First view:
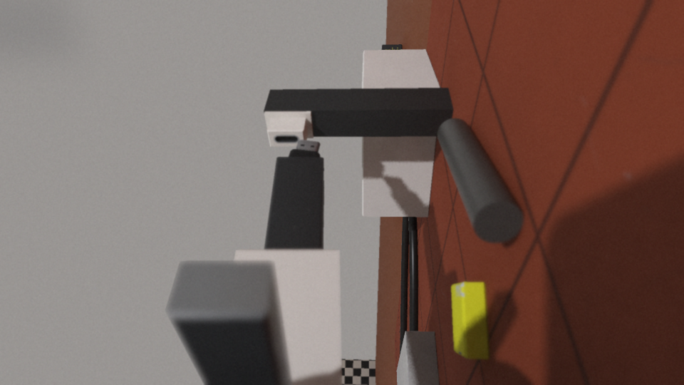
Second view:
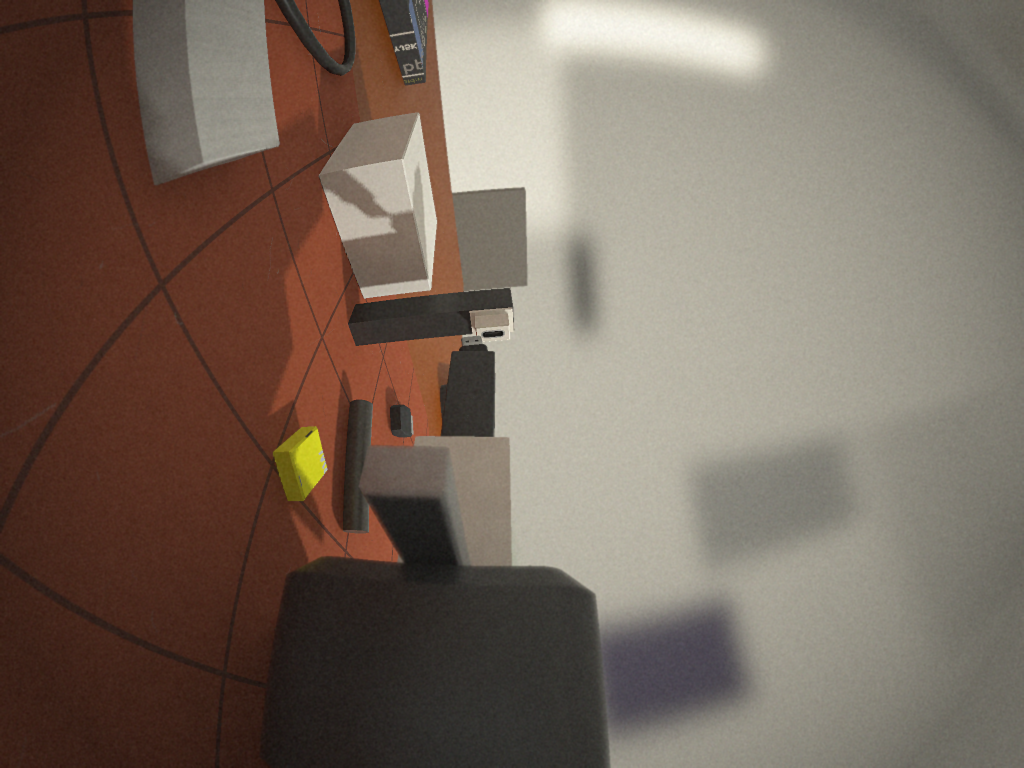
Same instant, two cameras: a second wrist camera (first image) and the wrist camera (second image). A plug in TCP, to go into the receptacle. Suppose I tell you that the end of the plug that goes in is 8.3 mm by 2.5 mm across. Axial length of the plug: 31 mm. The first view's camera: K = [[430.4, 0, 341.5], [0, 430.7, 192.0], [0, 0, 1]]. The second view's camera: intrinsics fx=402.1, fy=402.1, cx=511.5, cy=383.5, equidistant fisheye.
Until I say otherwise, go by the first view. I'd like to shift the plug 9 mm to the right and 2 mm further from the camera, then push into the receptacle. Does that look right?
Not yet. That move goes the wrong way. Tilt the plug's back end 5° to the right, pivoting on its leading end. Twist it 4° anticlockwise, as seen from its back end. Shift the plug 9 mm to the left and 2 mm further from the camera. Then guide it straight in.
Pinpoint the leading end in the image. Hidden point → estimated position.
x=309, y=142
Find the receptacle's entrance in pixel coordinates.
x=286, y=139
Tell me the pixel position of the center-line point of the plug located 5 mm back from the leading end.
x=306, y=151
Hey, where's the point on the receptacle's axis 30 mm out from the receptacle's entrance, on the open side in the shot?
x=273, y=196
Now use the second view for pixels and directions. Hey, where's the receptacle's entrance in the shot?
x=493, y=334
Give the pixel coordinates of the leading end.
x=471, y=338
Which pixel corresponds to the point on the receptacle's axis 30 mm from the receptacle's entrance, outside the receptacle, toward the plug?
x=496, y=387
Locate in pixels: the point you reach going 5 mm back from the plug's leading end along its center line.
x=472, y=346
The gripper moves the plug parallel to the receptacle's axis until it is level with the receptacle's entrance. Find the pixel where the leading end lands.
x=471, y=335
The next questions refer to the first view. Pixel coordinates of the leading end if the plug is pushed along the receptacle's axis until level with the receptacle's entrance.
x=309, y=139
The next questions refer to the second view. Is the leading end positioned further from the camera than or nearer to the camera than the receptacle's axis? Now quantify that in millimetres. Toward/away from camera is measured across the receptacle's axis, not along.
0 mm
